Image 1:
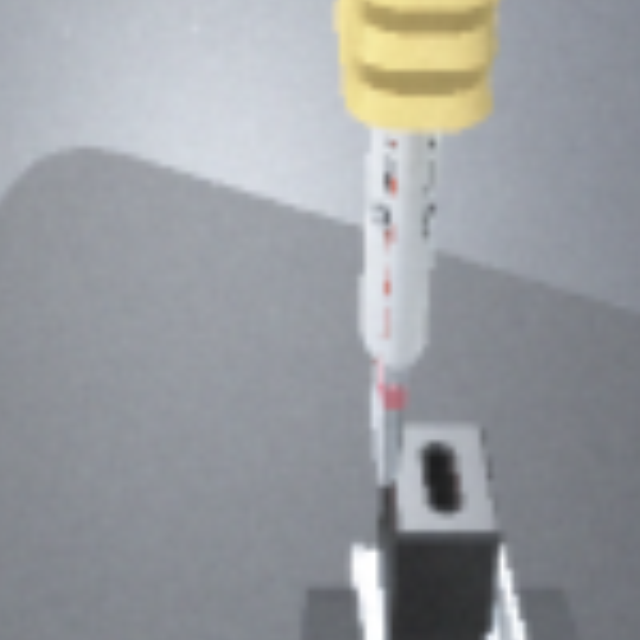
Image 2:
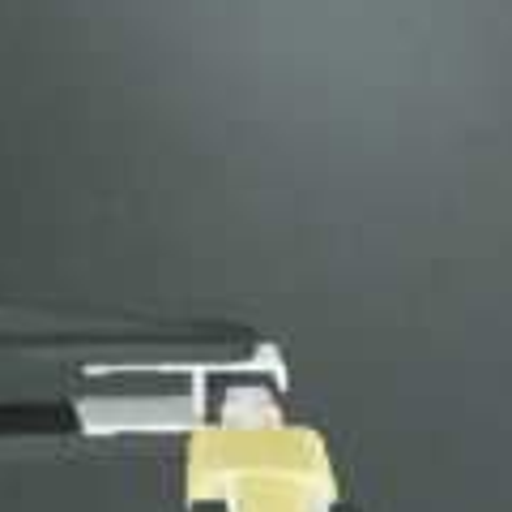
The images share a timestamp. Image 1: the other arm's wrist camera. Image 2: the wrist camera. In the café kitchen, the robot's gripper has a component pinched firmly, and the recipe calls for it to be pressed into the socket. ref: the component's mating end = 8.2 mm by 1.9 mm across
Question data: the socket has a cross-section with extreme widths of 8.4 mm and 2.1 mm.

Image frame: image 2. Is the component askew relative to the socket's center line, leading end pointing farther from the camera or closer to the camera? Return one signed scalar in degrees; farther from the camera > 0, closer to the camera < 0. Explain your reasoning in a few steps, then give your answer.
Leading end at [246, 390]
50 mm back along its center line: [259, 485]
If it were straight, that would be at [271, 485]
The difference has a component of 2.9 px closer to the camera
At about 6.41 px/mm, that's 2.9 / 6.41 = 0.5 mm
Its back end leans asin(0.5 / 50) = 1° that way, so its leading end points farther from the camera
Answer: 1
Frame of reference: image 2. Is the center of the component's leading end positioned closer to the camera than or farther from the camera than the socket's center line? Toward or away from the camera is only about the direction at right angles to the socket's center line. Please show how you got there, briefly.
Image 2: leading end at [246, 390], socket at [244, 412]
Image 1: leading end at [383, 465], socket at [441, 477]
Let g be the gap along the axis, d the offset away from image 2's camera, and s the offset to the right in image 2
s ≈ 1.5 mm
In image 2 it looks -3.9 mm out along the axis: 0.3 g + 0.95 d - 0.01 s = -3.9
In image 1 it looks 0.6 mm out along the axis: 0.79 g + 0.25 d + 0.56 s = 0.6
Solving: g = 1.1 mm, d = -4.4 mm
Answer: closer
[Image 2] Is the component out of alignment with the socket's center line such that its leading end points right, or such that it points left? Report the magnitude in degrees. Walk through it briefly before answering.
Leading end at [246, 390]
50 mm back along its center line: [259, 485]
If it were straight, that would be at [271, 485]
The difference has a component of 11.6 px left
At about 6.77 px/mm, that's 11.6 / 6.77 = 1.7 mm
Its back end leans asin(1.7 / 50) = 2° that way, so its leading end points right
Answer: right, 2°
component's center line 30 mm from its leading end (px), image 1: [405, 140]
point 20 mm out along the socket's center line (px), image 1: [458, 266]
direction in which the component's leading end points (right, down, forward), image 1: [0.00, 0.80, 0.60]
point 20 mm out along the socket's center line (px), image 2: [252, 447]
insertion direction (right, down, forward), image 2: [-0.02, -0.24, 0.97]
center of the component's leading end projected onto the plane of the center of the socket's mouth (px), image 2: [246, 388]
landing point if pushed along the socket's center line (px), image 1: [383, 475]
